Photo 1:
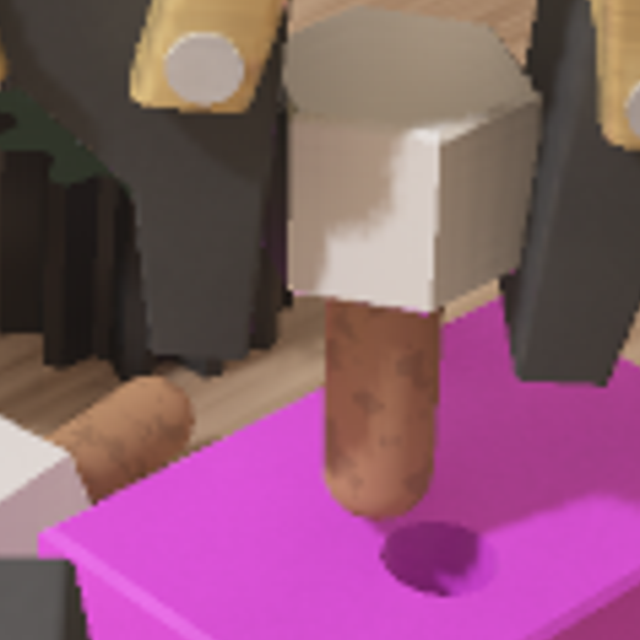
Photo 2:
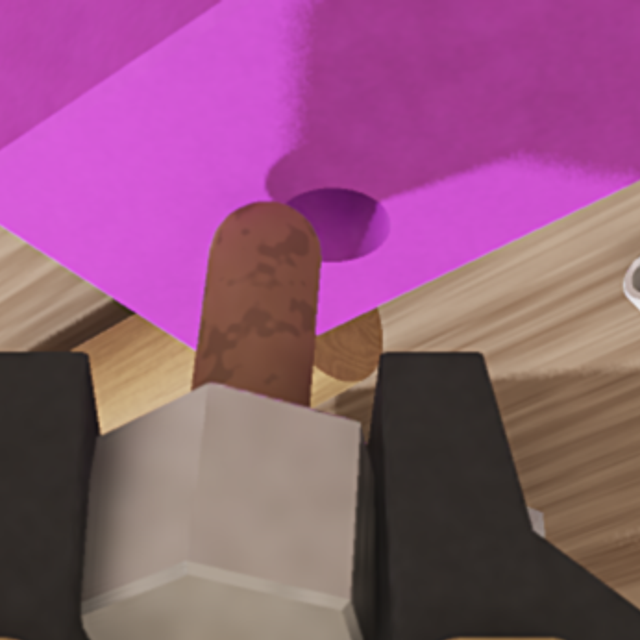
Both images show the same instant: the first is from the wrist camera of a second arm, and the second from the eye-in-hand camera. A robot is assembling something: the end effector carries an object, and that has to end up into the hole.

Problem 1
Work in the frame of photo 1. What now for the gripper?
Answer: Tilt the object's tail end 3.3 degrees to the right and 2.8 degrees nearer to the camera, pivoting on its tip. Move the object 5 mm to the right and 2 mm nearer to the camera. Then guide it straight in.
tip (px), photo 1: (375, 510)
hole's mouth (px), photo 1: (440, 558)
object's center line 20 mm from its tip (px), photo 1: (387, 257)
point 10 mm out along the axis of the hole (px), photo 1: (456, 442)
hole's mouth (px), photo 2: (332, 226)
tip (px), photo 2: (269, 216)
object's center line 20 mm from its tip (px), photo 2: (244, 455)
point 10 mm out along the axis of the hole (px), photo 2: (330, 342)
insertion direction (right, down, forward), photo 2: [0.04, -0.87, 0.49]
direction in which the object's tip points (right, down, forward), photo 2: [0.09, -0.84, 0.53]
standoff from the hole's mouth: 2 mm
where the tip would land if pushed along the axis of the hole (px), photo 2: (270, 197)
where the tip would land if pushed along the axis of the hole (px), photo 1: (373, 530)
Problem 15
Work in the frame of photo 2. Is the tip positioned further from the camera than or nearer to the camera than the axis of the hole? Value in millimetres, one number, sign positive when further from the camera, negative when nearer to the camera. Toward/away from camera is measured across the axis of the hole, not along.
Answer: -3
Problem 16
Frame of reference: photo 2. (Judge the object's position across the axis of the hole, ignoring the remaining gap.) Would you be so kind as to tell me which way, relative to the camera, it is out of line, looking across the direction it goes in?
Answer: Toward the camera
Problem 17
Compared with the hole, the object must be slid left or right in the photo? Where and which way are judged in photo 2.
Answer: Right
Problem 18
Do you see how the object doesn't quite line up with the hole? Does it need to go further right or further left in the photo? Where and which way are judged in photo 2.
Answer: It needs to go further right.
